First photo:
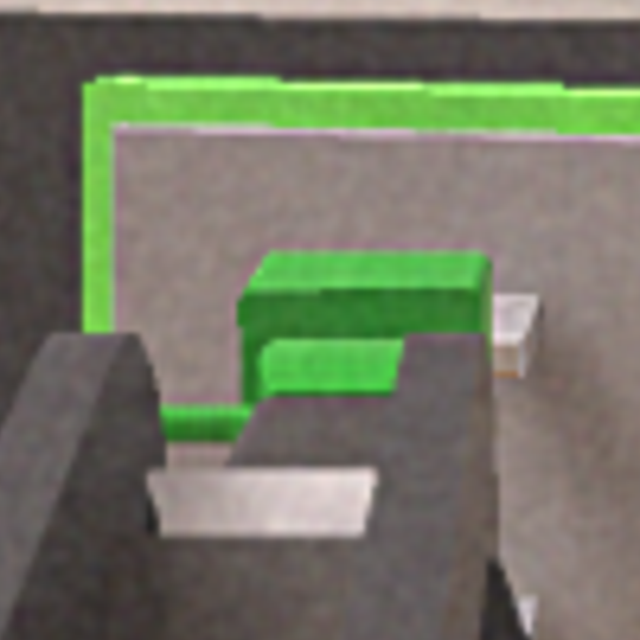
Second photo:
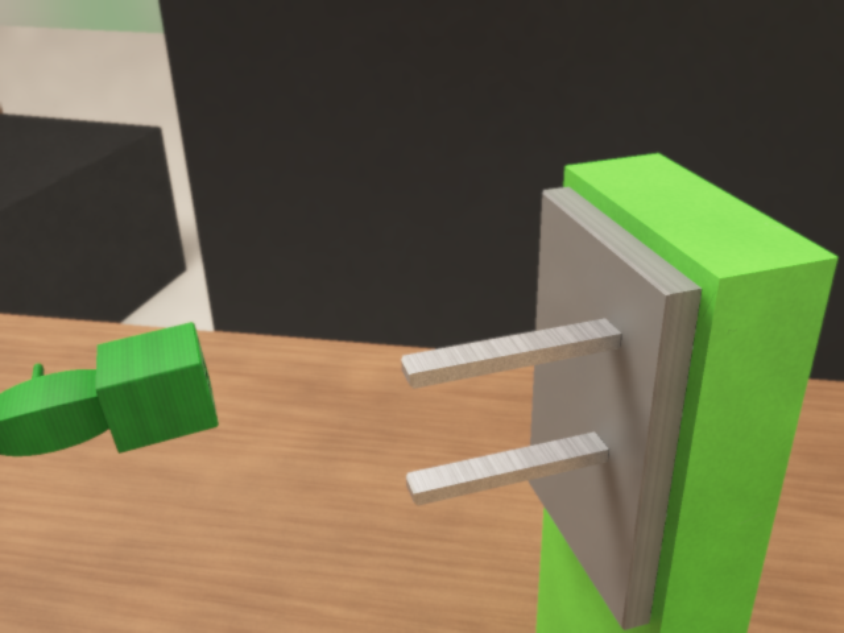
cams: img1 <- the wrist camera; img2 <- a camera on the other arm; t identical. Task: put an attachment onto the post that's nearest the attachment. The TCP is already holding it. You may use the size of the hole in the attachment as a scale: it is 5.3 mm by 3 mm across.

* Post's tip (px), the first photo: (484, 356)
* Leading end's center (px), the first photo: (378, 345)
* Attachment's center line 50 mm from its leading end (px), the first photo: (305, 537)
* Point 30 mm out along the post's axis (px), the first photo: (458, 406)
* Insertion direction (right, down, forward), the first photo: [-0.01, -0.13, 0.99]
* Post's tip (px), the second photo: (405, 372)
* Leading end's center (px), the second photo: (206, 372)
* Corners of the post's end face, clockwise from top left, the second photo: (401, 360), (409, 374), (409, 385), (401, 370)
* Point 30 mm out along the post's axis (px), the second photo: (196, 412)
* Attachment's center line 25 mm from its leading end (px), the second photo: (21, 420)
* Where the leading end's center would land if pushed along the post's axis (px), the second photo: (395, 338)
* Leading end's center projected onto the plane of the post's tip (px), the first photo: (412, 306)
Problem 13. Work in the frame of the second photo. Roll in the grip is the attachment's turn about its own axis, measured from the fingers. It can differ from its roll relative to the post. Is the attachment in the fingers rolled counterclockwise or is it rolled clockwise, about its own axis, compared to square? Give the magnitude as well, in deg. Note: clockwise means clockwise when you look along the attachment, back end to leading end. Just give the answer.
0°
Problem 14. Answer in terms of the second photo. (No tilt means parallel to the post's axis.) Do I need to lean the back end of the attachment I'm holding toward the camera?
Yes.
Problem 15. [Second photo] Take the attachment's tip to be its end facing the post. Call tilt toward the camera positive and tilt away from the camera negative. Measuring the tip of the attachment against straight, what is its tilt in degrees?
+2°
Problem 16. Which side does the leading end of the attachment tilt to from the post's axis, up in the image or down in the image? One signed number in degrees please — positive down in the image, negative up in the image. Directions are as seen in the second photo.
-4
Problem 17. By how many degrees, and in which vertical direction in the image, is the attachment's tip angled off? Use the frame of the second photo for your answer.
4° up
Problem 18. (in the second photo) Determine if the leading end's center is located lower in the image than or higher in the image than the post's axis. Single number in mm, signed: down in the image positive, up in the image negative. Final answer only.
-5.2
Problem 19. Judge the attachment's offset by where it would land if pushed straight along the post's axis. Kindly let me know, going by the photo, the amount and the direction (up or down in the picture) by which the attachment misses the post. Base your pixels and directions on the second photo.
Up, 5.2 mm
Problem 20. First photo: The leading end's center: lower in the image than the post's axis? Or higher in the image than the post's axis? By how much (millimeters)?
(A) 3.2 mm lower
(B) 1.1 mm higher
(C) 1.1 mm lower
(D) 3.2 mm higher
D
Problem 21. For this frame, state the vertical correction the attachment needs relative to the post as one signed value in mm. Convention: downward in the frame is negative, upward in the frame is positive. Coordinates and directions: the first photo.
-3.2 mm
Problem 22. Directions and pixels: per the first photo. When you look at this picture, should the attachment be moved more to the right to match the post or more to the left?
right
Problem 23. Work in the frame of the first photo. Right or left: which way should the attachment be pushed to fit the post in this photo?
It should be pushed to the right.
